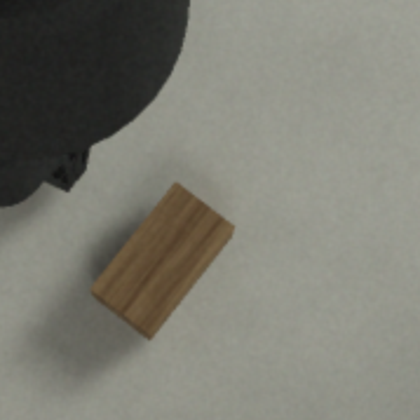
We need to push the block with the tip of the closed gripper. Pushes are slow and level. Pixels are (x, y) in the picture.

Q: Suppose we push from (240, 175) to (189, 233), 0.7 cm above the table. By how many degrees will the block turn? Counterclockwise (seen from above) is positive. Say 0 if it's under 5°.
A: 0
